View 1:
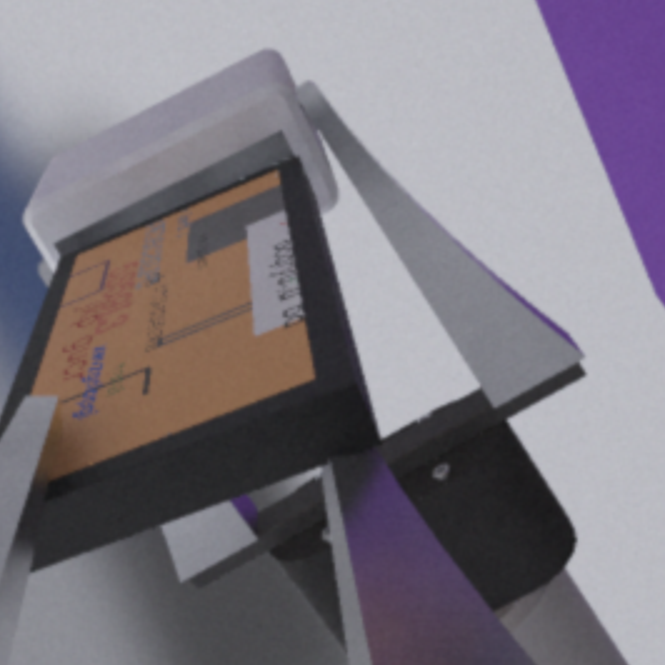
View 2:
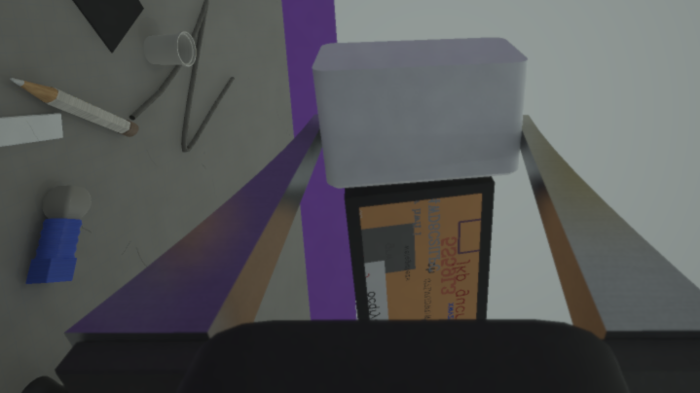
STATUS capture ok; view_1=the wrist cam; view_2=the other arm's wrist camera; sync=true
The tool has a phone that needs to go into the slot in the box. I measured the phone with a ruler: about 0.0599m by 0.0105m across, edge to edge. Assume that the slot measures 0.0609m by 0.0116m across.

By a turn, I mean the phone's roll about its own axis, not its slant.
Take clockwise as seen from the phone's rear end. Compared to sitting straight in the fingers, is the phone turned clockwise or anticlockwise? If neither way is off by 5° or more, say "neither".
Anticlockwise
